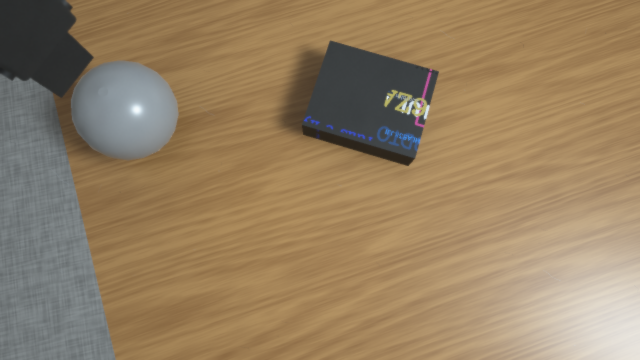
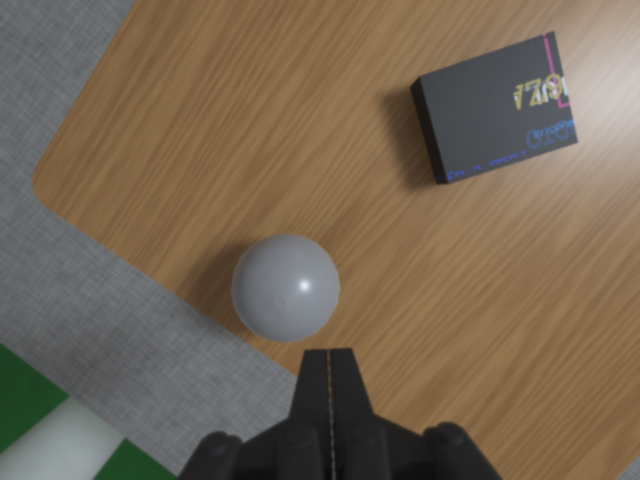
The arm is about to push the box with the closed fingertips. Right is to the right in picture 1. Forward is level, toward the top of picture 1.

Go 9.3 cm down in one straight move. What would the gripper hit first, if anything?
The ball
